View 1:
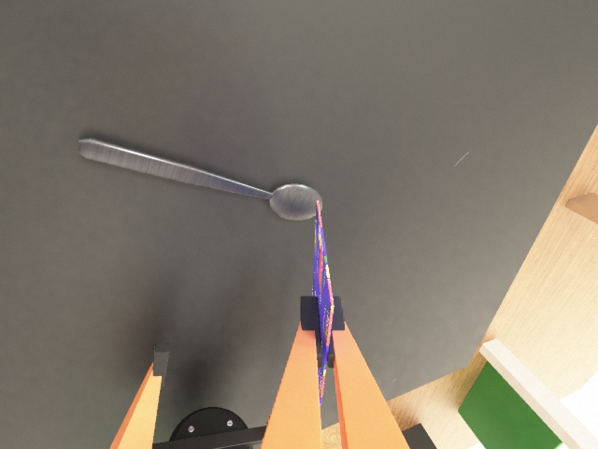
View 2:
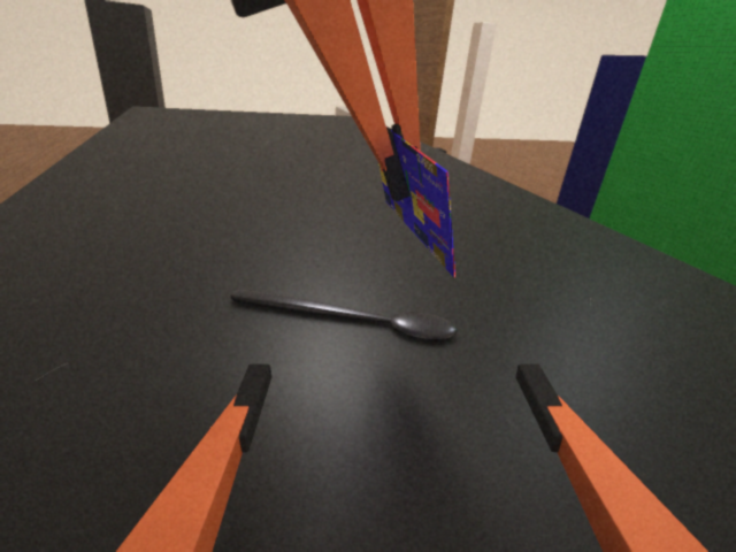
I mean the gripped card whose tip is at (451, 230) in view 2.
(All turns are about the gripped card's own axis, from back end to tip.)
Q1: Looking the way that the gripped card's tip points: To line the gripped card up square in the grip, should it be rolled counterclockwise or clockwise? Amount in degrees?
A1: Clockwise, 3°
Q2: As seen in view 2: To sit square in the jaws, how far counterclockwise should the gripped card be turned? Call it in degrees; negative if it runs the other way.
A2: 3
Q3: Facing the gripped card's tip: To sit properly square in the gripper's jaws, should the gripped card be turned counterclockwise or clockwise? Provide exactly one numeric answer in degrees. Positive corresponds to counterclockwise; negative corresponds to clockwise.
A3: 3
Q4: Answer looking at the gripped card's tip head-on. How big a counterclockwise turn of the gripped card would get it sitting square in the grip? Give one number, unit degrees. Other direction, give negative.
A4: 3
